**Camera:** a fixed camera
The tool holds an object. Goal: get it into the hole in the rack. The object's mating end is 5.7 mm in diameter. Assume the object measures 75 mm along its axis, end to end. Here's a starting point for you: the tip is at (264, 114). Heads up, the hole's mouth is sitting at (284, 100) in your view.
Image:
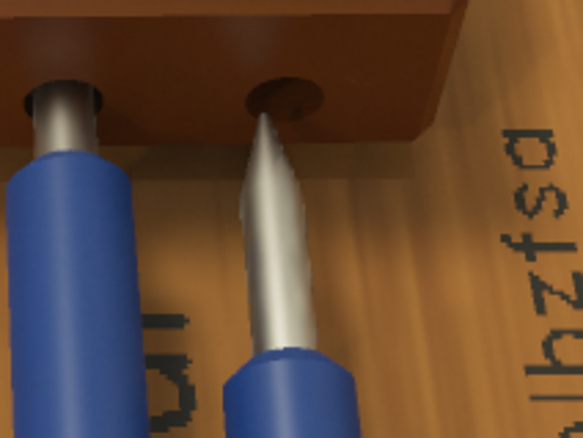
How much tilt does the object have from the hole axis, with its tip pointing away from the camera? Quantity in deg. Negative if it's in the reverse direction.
-3
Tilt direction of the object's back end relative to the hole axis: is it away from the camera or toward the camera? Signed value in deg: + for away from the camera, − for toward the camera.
3
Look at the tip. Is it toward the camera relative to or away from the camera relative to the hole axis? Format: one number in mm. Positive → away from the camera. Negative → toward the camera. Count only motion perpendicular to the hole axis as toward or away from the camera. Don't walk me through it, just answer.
-1.3
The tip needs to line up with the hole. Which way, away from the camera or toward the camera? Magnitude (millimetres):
Away, 1.3 mm
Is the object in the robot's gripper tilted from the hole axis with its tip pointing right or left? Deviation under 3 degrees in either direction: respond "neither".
neither
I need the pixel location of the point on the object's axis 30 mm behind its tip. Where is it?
(292, 423)
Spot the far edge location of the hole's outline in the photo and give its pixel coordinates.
(287, 122)
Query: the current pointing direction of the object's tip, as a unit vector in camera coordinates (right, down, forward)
[-0.03, -0.78, 0.62]
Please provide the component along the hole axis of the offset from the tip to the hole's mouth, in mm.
2.2 mm
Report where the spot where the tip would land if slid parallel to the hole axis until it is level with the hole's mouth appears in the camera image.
(261, 95)
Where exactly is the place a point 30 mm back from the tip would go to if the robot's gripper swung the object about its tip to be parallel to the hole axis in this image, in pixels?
(300, 414)
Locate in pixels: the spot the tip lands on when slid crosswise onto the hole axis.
(287, 120)
